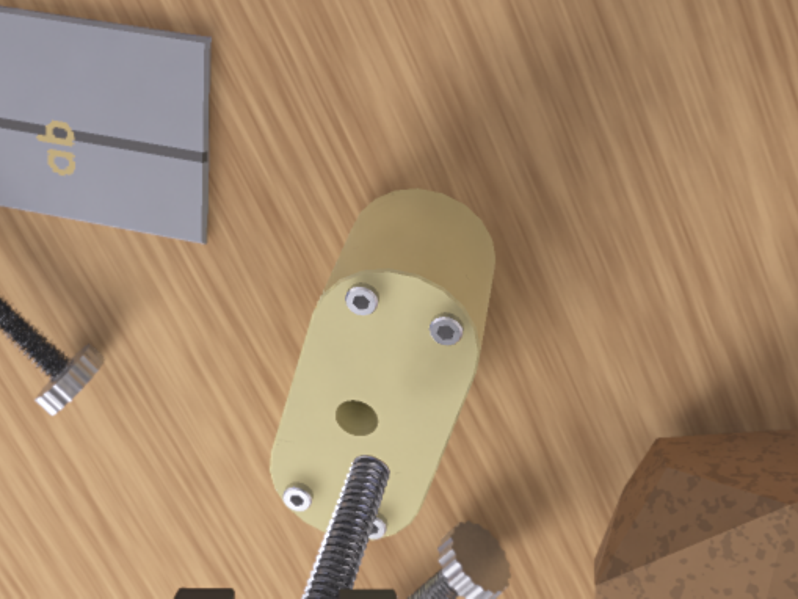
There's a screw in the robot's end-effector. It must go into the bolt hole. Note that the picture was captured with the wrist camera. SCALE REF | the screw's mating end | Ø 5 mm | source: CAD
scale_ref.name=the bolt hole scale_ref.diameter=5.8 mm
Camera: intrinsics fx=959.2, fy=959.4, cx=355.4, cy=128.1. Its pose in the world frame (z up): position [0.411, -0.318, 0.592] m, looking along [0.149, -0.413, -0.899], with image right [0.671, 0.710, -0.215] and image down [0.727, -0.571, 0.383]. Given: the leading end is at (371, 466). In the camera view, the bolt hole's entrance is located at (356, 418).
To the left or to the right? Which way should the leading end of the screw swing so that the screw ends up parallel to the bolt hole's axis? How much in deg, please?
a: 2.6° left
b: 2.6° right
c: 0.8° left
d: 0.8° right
a
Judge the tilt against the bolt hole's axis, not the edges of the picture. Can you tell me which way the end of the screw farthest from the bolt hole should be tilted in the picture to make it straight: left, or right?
Right
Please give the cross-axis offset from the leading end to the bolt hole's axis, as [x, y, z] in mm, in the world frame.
[-3.1, -2.0, 0.0]
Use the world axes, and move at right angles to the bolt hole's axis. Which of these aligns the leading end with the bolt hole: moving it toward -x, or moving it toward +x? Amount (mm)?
-x, 3 mm
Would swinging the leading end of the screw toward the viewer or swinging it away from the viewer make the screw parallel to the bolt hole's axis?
away
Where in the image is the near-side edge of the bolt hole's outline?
(361, 401)
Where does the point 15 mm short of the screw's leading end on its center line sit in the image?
(333, 577)
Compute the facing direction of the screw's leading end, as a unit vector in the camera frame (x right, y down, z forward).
[0.30, -0.55, 0.78]
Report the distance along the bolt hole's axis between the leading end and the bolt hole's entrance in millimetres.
7 mm
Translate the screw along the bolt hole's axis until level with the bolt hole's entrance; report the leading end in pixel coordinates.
(383, 427)
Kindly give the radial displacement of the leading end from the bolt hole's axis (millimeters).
4 mm
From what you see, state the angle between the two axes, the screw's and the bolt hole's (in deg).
12.5°
